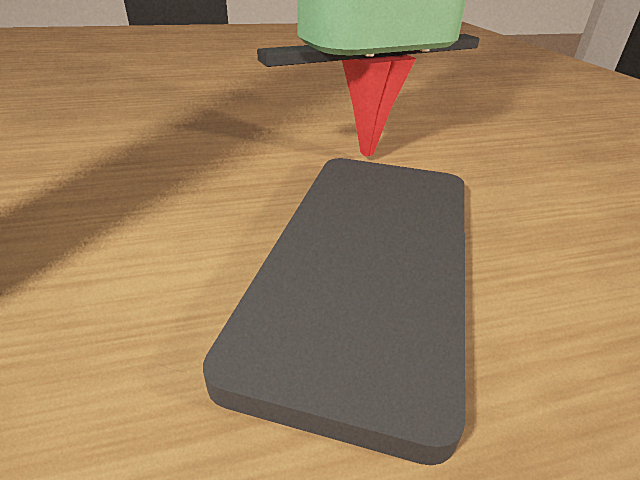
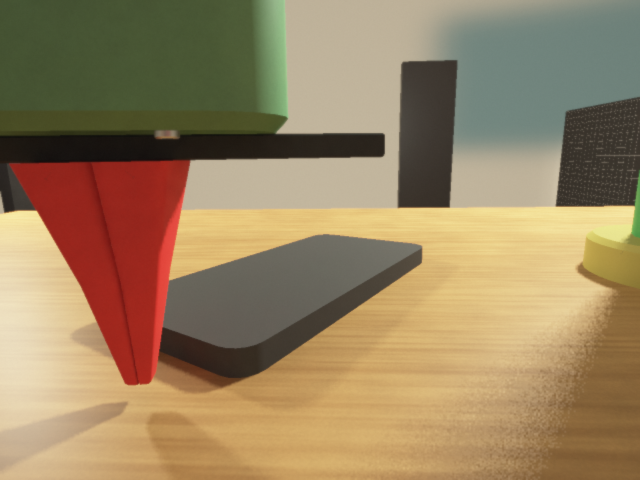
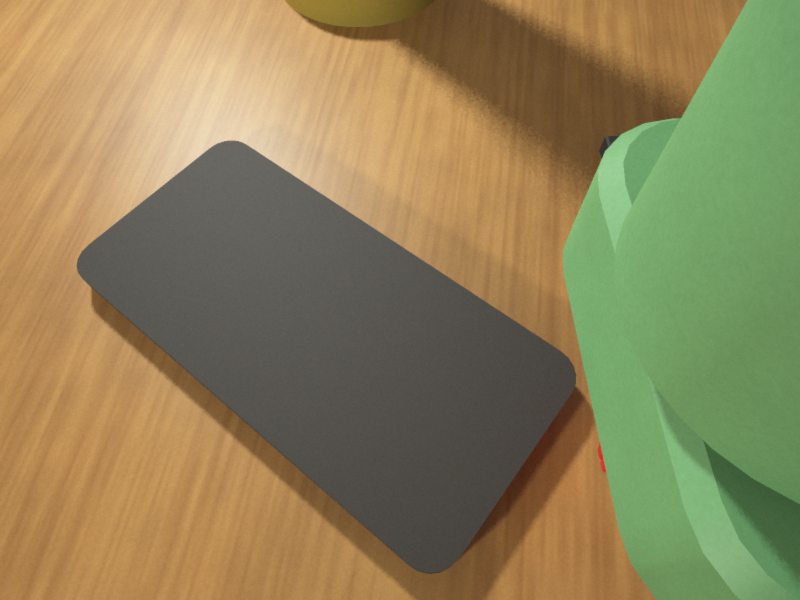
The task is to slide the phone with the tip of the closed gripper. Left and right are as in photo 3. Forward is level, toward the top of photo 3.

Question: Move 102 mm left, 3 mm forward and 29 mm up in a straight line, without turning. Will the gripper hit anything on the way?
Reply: No.
